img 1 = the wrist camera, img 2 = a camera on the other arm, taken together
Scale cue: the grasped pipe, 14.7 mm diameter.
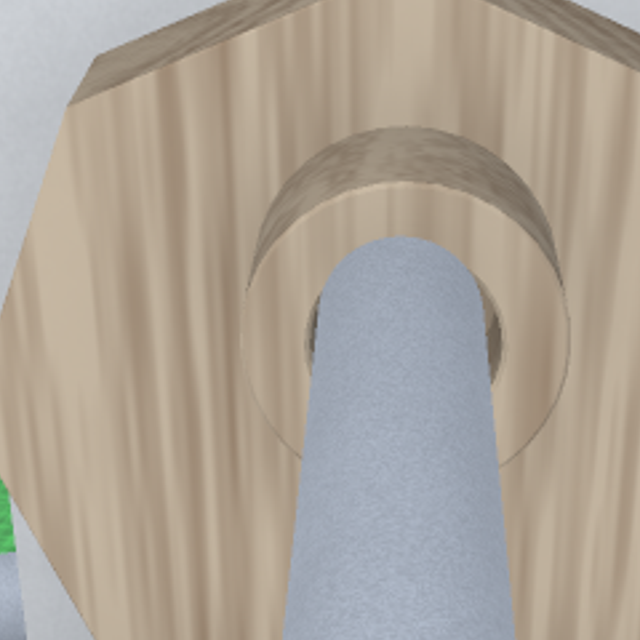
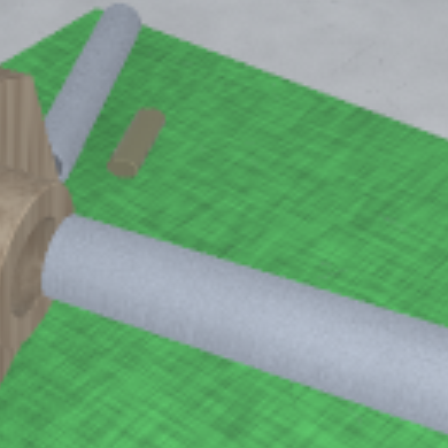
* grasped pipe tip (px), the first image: (401,317)
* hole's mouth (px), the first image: (406,348)
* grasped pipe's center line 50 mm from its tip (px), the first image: (399,592)
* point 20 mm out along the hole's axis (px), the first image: (406,438)
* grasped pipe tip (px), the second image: (61,256)
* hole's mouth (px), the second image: (35,268)
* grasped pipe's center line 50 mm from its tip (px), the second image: (353,350)
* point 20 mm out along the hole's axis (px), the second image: (139,302)
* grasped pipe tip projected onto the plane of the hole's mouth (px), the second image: (34,247)
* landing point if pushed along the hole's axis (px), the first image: (401,296)

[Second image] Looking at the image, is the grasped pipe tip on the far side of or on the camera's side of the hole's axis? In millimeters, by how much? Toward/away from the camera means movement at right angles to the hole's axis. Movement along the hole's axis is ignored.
camera's side, 3.7 mm

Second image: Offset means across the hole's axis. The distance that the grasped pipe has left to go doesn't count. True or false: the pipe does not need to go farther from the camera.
False

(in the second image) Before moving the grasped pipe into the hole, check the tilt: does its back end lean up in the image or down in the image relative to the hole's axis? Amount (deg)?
0°
